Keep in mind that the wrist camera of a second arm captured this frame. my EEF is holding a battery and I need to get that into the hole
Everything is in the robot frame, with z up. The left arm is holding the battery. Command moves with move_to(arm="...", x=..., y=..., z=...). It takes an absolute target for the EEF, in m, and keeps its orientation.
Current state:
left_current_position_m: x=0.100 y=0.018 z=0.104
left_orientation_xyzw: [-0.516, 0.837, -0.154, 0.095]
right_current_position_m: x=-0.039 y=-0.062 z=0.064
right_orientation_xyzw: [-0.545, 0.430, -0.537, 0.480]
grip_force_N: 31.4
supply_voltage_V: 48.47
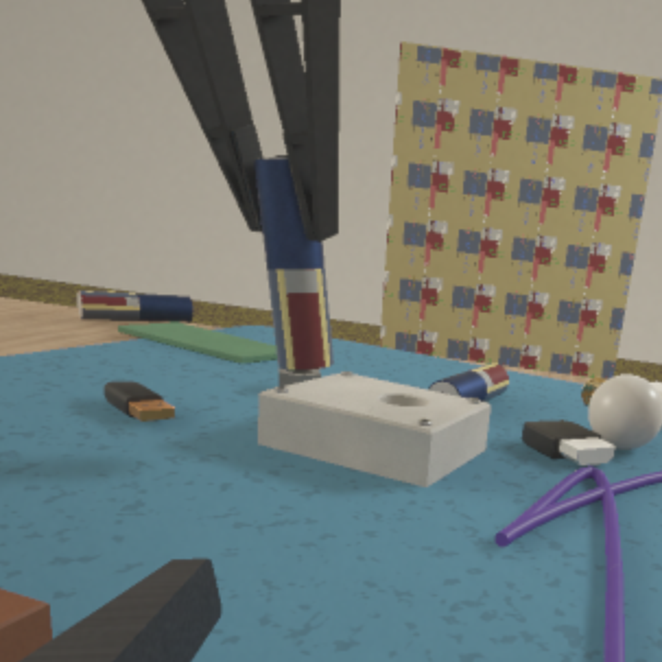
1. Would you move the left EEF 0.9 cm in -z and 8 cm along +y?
move_to(arm="left", x=0.100, y=0.098, z=0.095)
